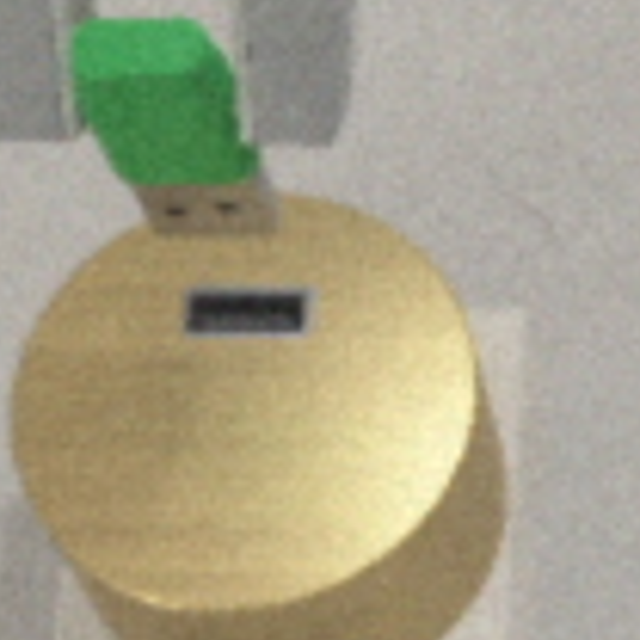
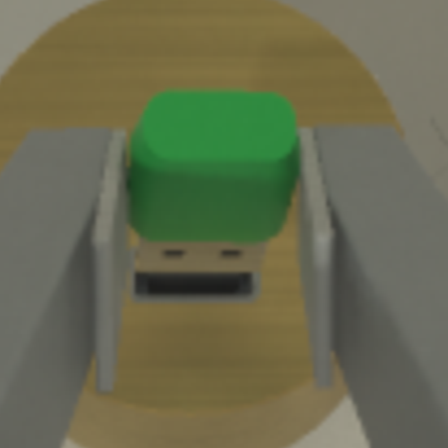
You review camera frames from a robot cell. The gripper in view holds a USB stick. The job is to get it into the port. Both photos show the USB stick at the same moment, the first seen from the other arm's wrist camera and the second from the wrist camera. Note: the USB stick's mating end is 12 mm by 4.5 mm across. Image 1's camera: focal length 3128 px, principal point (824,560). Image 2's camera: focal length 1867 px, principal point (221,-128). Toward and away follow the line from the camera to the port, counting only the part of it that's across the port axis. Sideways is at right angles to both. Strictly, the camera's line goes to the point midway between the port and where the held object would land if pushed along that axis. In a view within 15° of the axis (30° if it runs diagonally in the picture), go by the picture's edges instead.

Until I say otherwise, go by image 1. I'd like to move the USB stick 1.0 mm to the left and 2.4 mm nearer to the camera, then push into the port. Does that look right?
Yes. It's already straight, so go ahead.
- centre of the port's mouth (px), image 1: (246,311)
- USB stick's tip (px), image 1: (217,218)
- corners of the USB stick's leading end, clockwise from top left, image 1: (160,199), (279,197), (275,237), (155,239)
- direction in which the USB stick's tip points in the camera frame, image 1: [0.06, 0.40, 0.92]
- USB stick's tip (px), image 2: (198,250)
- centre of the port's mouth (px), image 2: (194,273)
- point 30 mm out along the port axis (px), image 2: (200,166)
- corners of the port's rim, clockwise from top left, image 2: (135,251), (252,251), (253,295), (134,296)
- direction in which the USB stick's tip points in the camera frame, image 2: [-0.07, 0.50, 0.86]
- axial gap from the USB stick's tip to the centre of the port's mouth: 14.8 mm
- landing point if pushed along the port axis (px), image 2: (195,297)
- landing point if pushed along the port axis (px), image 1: (247,289)
